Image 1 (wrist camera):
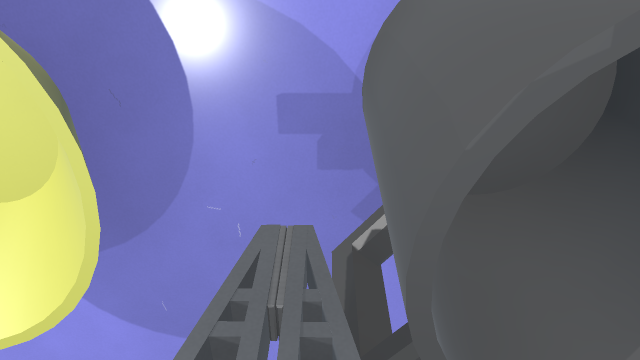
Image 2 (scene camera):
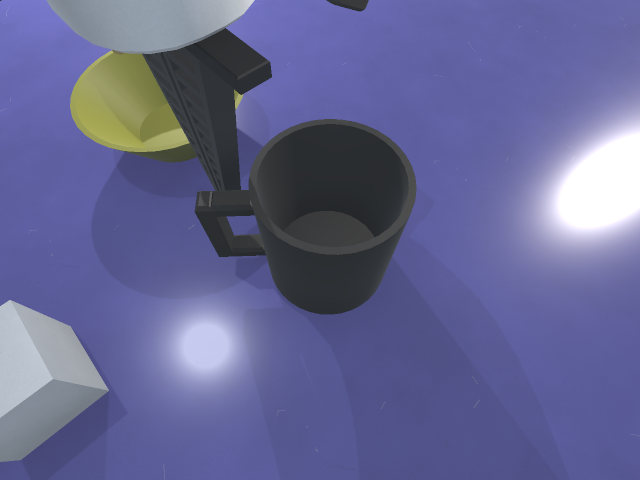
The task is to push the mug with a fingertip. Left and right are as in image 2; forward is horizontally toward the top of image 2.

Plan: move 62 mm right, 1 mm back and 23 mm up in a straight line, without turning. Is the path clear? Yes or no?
No
